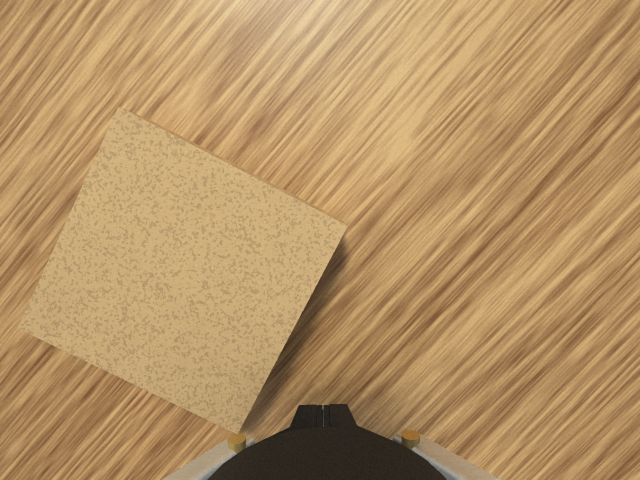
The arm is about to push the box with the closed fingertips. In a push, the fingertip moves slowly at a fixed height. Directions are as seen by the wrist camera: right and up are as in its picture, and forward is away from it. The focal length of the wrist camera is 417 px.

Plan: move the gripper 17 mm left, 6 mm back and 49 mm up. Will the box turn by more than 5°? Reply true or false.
true

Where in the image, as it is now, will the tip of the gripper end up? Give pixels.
(267, 264)

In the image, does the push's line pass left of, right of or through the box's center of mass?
Right of it

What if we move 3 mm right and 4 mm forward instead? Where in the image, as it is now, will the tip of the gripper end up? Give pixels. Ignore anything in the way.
(332, 416)
